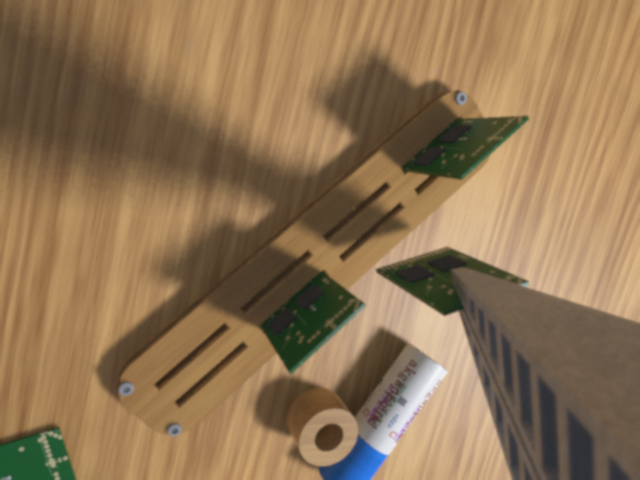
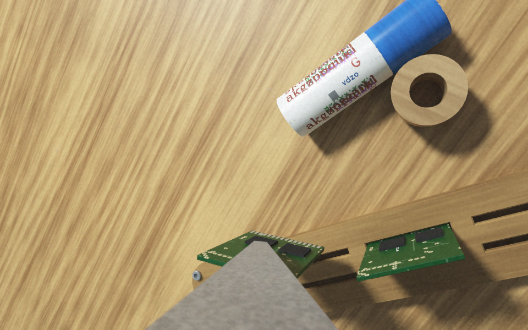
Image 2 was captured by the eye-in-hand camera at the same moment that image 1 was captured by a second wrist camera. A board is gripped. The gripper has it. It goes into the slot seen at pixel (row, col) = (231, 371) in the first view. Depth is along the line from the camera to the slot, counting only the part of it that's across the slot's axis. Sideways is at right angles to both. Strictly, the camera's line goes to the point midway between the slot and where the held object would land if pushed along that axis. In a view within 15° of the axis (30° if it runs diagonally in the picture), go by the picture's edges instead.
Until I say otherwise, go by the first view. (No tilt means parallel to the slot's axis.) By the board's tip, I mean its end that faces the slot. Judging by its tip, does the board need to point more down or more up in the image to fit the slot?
down

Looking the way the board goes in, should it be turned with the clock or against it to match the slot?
Against it

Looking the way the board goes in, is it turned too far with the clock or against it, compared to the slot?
With it

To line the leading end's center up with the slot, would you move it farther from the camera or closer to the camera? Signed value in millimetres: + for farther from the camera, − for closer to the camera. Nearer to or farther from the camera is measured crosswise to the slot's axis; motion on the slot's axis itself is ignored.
-14.5
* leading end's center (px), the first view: x=412, y=258
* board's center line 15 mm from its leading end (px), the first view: x=434, y=270
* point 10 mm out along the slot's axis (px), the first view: x=383, y=236
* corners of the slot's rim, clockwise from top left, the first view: x=338, y=256, x=400, y=202, x=403, y=207, x=342, y=261
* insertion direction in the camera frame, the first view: [-0.34, -0.20, 0.92]
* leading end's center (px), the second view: x=286, y=240
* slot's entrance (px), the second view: x=312, y=260
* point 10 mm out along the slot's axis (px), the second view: x=307, y=267
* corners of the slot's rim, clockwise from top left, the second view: x=278, y=265, x=347, y=248, x=349, y=254, x=280, y=271
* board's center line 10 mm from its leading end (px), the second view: x=278, y=245
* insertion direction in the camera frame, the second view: [0.37, -0.07, 0.93]
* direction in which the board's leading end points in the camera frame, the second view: [0.38, -0.02, 0.92]
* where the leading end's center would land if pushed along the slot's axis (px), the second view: x=295, y=232
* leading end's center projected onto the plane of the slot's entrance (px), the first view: x=396, y=251
